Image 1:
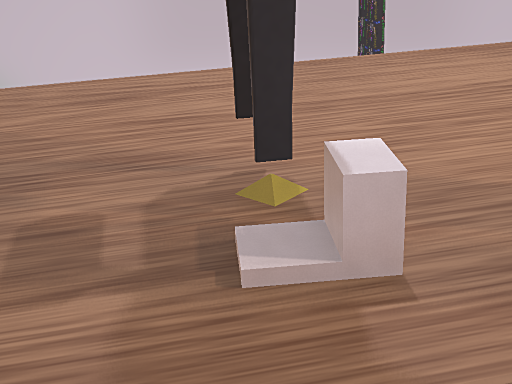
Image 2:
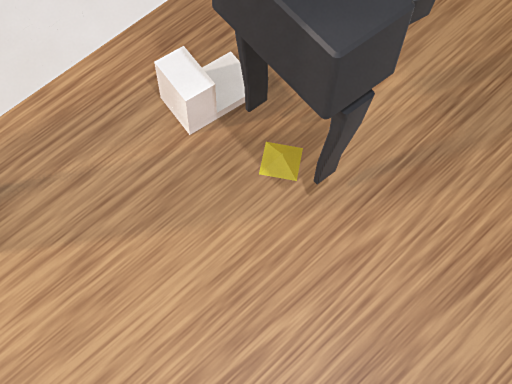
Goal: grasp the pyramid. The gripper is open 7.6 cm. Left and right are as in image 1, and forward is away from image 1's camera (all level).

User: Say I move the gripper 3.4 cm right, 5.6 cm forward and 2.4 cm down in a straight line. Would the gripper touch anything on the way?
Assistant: No
